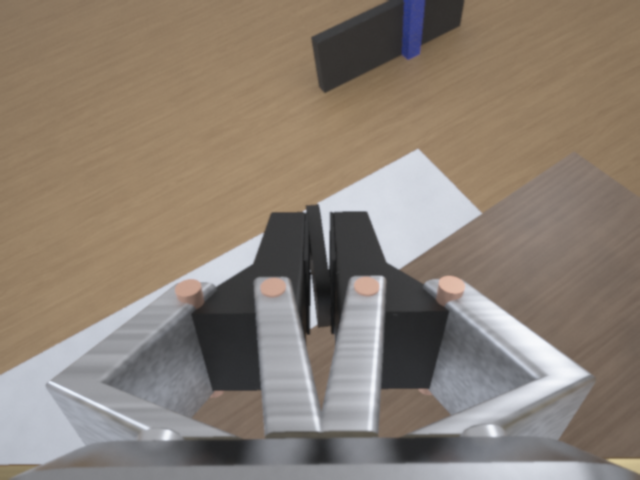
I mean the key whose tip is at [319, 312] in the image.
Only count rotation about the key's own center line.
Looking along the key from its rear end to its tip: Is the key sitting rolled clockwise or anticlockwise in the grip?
anticlockwise
